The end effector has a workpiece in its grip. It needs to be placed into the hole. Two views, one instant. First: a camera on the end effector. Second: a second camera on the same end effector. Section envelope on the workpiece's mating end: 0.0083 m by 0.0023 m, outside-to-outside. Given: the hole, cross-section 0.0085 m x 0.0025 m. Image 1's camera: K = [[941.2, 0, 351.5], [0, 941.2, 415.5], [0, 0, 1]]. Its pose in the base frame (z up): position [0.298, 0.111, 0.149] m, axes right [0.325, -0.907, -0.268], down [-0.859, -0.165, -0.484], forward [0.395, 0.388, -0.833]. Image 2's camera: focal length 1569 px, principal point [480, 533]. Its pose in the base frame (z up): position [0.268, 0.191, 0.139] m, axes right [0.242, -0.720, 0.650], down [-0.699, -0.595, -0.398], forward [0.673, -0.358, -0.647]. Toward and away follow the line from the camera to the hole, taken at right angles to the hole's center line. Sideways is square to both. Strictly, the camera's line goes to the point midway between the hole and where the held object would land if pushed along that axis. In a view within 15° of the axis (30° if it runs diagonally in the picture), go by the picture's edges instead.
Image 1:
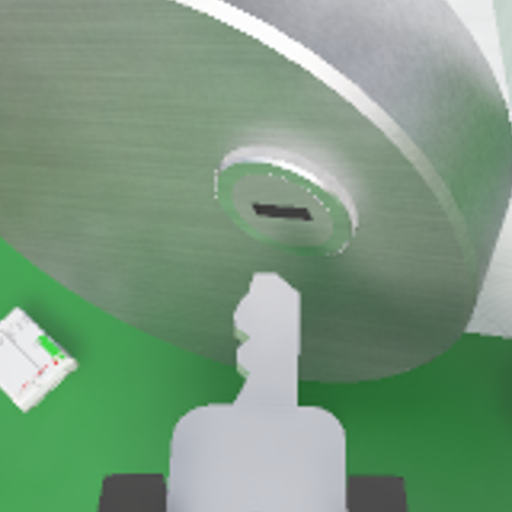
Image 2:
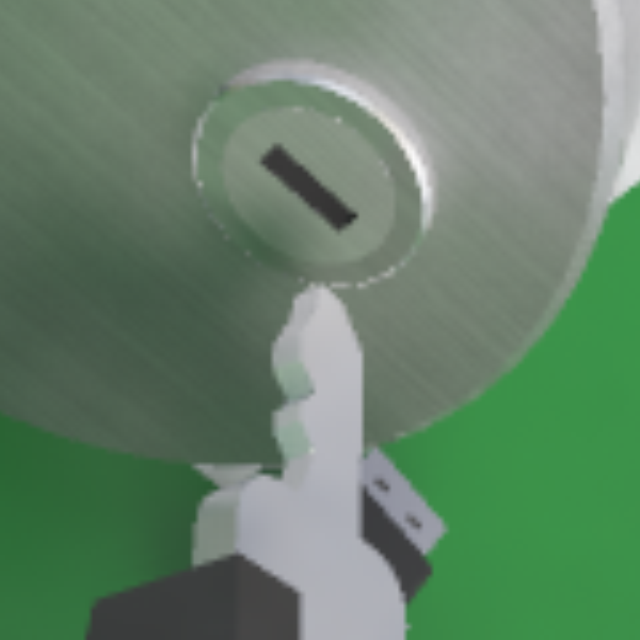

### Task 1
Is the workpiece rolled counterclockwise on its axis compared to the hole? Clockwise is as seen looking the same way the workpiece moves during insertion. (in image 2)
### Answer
no
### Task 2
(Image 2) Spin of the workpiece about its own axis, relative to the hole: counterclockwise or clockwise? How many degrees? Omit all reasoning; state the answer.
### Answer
clockwise, 19°
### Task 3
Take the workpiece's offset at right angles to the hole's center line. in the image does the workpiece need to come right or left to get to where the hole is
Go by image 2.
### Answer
left
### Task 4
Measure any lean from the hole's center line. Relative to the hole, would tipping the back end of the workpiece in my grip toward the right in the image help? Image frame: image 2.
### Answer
No
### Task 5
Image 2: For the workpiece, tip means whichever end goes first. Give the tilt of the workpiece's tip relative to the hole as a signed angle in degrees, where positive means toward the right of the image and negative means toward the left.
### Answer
-20°
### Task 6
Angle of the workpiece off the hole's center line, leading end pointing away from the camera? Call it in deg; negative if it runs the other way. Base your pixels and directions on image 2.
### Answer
-6
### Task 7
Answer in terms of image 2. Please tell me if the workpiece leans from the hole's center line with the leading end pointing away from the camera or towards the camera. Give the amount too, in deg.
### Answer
towards, 6°
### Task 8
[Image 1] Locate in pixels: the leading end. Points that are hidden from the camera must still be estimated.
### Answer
[265, 279]
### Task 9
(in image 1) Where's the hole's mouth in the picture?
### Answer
[282, 211]
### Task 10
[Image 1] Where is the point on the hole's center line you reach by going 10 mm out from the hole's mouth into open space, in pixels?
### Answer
[254, 272]
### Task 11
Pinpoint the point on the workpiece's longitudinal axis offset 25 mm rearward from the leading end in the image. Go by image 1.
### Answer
[259, 461]
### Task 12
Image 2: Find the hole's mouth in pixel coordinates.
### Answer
[308, 188]
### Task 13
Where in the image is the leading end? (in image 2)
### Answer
[318, 299]
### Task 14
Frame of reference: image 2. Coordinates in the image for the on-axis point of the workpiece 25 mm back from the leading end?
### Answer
[306, 604]
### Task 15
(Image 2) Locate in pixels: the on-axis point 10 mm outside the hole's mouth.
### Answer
[266, 262]
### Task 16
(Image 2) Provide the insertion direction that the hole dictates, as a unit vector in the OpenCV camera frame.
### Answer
[0.24, -0.70, 0.67]
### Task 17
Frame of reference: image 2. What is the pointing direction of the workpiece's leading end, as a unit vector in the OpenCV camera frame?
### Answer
[-0.02, -0.87, 0.50]
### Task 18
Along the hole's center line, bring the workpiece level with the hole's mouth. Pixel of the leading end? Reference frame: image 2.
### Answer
[369, 201]
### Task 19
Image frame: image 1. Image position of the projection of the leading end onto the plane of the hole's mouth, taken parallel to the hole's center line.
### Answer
[301, 198]
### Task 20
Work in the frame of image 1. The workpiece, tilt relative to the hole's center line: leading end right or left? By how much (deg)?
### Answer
left, 17°
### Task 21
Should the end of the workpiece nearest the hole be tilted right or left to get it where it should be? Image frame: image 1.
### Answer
right
